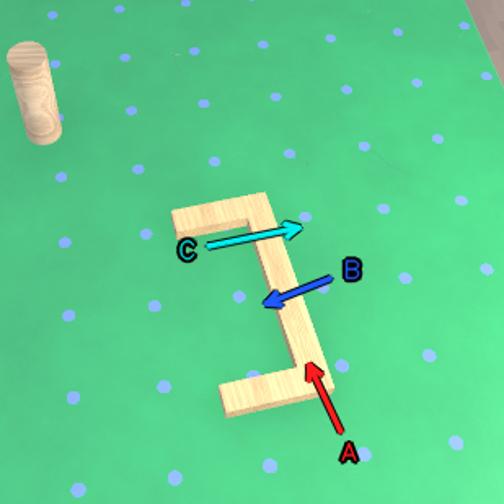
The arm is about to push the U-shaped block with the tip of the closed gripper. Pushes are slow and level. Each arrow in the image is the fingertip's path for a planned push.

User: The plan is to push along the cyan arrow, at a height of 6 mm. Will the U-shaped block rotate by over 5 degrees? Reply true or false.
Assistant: true
